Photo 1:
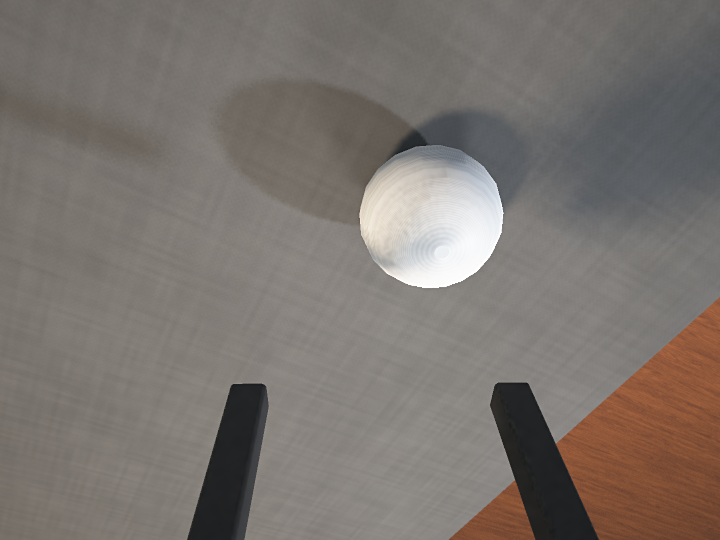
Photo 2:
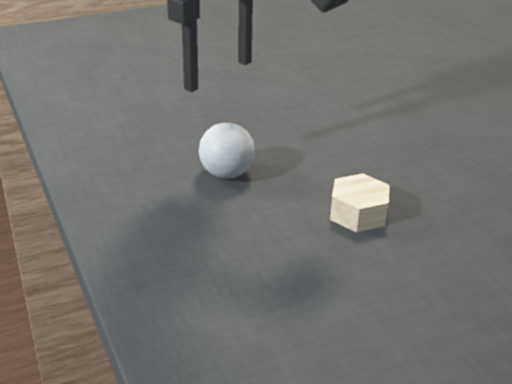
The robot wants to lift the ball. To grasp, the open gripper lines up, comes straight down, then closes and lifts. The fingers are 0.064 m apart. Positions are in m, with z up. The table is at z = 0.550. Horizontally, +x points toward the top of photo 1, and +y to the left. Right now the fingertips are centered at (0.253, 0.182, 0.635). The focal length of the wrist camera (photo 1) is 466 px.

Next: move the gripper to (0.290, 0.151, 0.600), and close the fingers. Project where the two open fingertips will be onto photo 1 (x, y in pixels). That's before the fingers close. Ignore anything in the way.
(374, 220) and (579, 221)

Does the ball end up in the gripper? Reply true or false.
false

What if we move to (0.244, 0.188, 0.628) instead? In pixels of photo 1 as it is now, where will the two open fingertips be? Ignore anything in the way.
(256, 398) and (464, 396)

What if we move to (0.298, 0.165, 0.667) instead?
(316, 347) and (674, 346)

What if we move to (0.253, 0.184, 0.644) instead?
(255, 420) and (492, 419)

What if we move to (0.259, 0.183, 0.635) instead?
(262, 378) and (491, 377)
